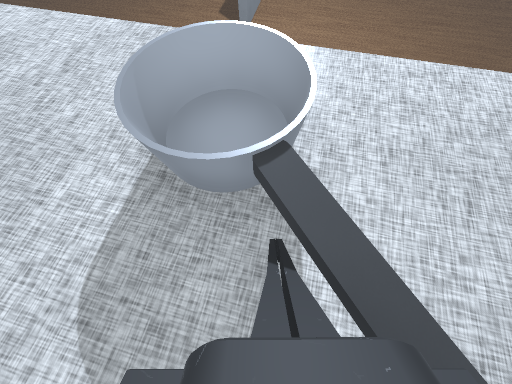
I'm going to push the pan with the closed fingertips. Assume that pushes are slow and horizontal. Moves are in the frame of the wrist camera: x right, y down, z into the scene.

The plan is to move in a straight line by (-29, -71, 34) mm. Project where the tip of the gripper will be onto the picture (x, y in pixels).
(233, 137)

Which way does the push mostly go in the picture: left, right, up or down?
up

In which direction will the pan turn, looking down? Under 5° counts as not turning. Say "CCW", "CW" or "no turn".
no turn
